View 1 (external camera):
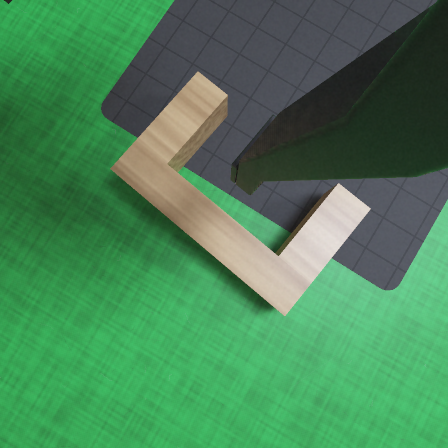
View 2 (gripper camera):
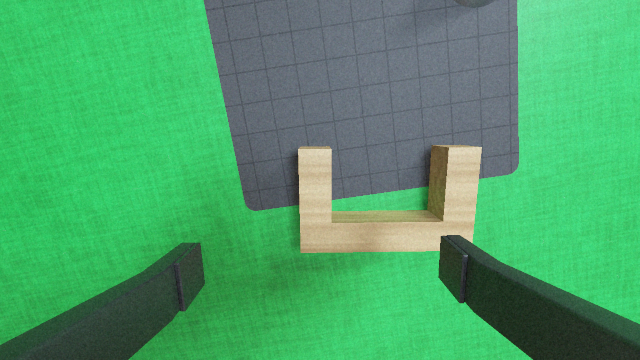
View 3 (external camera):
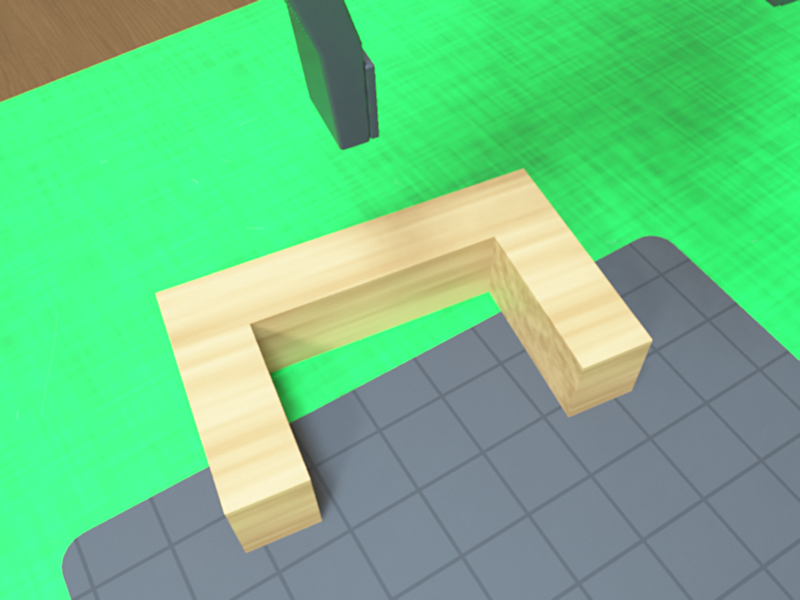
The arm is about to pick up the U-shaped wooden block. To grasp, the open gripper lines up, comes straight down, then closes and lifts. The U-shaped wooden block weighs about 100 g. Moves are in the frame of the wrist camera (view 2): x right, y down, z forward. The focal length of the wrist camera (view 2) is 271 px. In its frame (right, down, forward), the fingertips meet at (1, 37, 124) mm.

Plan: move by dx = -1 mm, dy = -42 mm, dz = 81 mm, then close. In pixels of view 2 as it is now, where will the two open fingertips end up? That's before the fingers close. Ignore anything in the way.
(247, 174) and (390, 170)

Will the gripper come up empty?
No

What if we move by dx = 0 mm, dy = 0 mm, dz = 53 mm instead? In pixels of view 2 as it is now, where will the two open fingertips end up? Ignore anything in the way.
(238, 238) and (403, 233)

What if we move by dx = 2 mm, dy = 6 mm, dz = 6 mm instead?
(212, 273) and (438, 266)

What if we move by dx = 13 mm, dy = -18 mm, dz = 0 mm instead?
(231, 223) and (467, 216)
